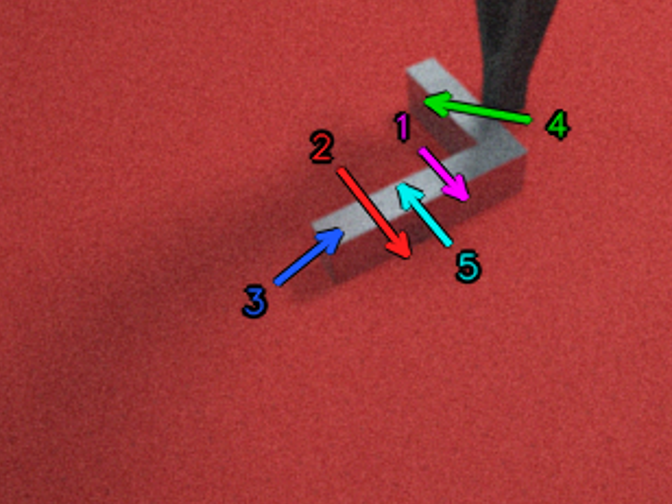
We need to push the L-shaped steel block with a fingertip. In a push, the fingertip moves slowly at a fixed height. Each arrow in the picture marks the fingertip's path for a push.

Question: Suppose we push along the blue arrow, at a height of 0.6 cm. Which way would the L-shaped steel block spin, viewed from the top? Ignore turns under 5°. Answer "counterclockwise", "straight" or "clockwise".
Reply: straight
